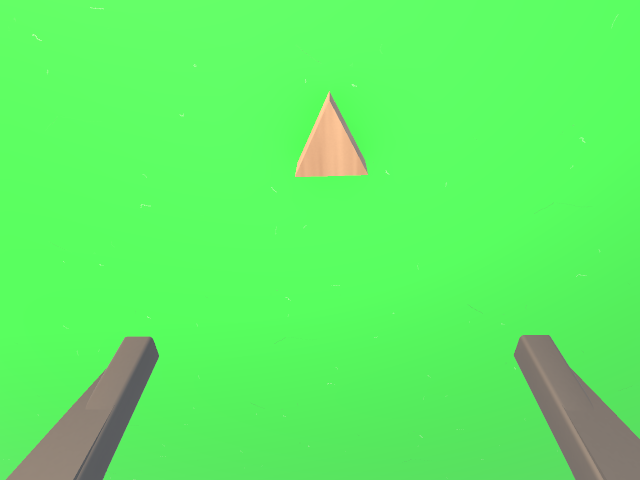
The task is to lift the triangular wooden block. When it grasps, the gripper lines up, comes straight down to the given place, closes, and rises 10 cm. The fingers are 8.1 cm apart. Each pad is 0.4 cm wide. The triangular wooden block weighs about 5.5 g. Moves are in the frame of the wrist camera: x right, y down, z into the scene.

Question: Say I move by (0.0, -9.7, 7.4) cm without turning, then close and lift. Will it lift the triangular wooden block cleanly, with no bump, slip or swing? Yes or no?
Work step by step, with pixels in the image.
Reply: Open fingertips: (231, 64) and (427, 59)
Their height above the table: 0.3 cm
Way in: clear.
Between the pads: nothing. They close 1.0 cm to the side of it.
Answer: No

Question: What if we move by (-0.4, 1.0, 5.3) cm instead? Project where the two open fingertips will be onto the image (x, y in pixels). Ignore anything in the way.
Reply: (204, 334) and (429, 333)

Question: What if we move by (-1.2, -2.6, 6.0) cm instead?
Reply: (191, 236) and (405, 234)

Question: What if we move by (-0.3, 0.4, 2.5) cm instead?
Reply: (183, 335) and (463, 333)

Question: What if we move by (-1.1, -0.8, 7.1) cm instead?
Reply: (201, 280) and (401, 278)
